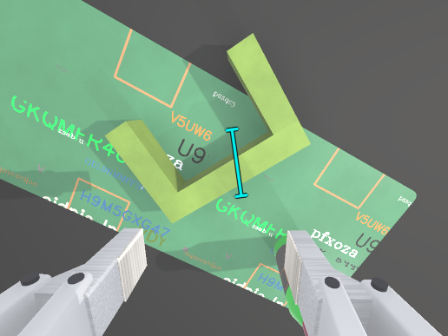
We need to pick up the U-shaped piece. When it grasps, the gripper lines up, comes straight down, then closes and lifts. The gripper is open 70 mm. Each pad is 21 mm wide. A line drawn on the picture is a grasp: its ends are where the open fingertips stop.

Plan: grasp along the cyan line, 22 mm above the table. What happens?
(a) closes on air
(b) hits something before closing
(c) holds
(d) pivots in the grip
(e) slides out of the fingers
c
